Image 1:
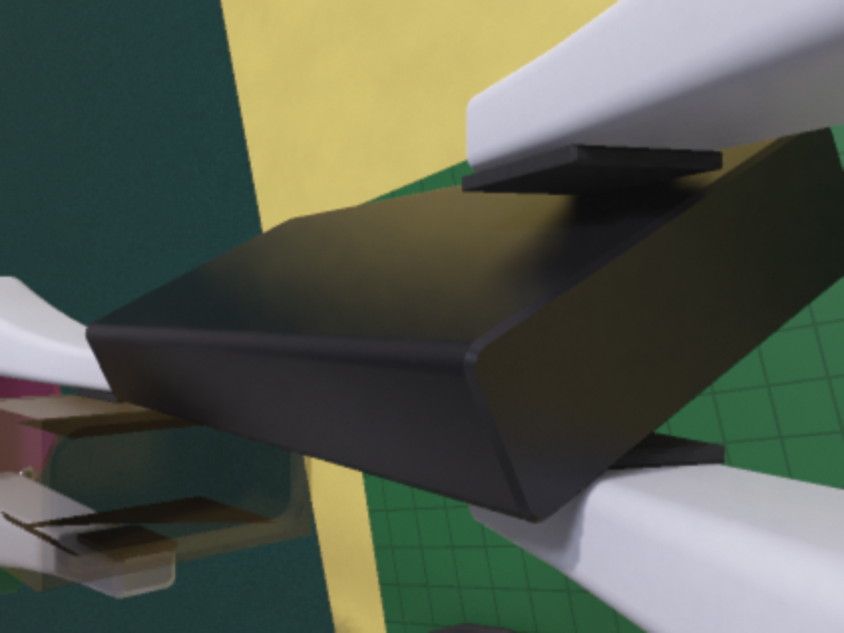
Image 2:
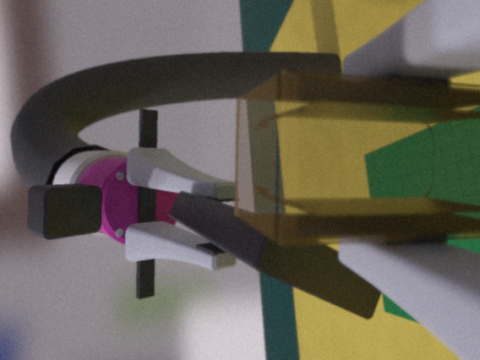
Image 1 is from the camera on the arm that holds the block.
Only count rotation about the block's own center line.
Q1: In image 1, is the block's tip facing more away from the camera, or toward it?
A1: Away
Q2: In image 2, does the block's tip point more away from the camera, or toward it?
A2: Toward
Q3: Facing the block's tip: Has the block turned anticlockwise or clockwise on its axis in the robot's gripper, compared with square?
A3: Clockwise
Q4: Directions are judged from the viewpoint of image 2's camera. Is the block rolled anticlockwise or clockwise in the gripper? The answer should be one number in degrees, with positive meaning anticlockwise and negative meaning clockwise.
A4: -26.4
